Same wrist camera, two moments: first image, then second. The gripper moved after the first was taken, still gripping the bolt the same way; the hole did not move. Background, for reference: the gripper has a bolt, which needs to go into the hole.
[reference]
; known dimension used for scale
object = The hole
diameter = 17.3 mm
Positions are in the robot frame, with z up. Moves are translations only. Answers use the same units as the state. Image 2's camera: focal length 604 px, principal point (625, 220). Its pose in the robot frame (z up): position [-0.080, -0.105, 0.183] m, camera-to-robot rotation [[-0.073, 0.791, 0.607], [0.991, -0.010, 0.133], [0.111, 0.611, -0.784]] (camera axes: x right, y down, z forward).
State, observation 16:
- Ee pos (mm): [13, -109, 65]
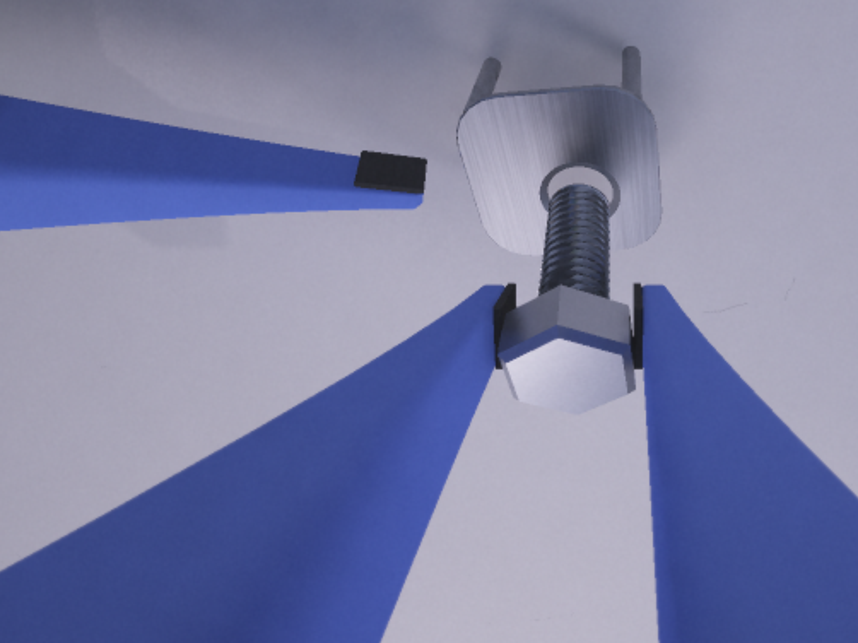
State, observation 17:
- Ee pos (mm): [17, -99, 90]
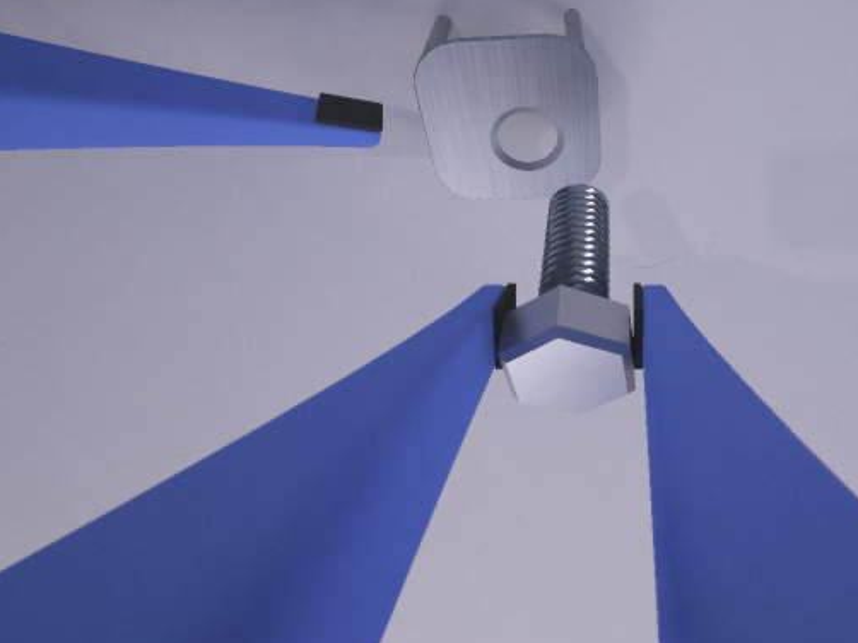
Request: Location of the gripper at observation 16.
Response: [13, -109, 65]
